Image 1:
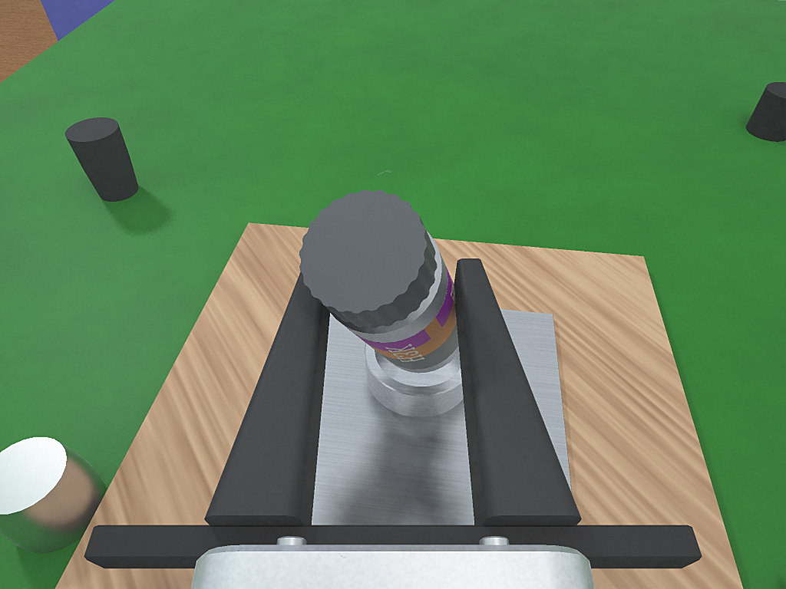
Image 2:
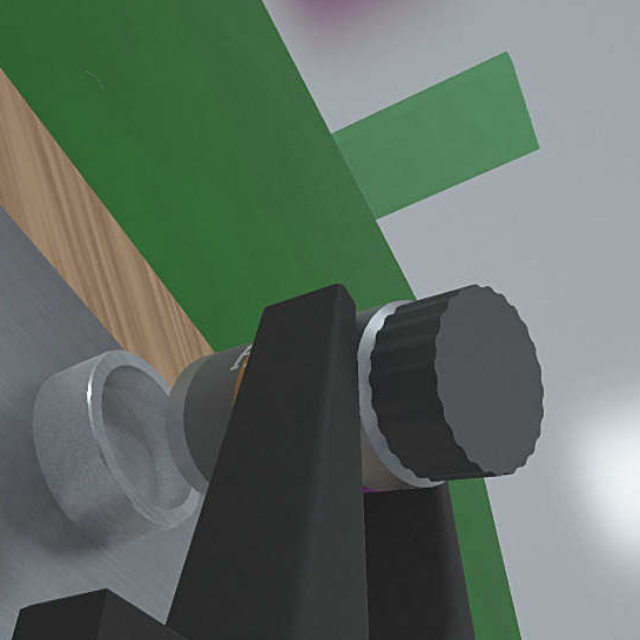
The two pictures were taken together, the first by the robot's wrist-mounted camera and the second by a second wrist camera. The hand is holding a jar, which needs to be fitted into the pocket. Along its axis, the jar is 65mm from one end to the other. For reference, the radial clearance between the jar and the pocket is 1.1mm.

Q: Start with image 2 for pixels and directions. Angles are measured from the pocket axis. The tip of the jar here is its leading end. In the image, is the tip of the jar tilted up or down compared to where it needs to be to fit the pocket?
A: up
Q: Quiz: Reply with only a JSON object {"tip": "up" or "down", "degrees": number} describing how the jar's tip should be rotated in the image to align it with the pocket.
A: {"tip": "down", "degrees": 6}
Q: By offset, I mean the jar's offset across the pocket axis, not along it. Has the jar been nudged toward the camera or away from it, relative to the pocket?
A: Toward it
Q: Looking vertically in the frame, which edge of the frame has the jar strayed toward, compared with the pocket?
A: The bottom edge
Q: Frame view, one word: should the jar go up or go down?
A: up
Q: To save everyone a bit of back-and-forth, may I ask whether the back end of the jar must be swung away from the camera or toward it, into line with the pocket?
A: Away
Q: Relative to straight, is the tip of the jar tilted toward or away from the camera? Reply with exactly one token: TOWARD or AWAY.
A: AWAY
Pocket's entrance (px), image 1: [419, 348]
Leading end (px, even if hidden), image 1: [422, 328]
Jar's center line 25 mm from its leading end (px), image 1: [404, 305]
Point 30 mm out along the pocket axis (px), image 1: [423, 289]
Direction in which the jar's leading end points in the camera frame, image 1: [0.25, 0.32, 0.91]
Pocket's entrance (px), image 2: [150, 436]
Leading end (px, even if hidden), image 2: [223, 428]
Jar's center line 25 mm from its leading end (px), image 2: [308, 413]
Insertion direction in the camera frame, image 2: [-0.91, 0.34, 0.25]
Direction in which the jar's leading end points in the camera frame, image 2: [-0.73, 0.13, 0.67]
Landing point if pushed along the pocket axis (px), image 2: [149, 457]
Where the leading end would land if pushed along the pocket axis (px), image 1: [420, 361]
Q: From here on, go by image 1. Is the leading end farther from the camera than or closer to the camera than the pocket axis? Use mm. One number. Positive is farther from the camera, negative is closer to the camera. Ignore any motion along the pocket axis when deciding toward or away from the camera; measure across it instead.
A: -5.5
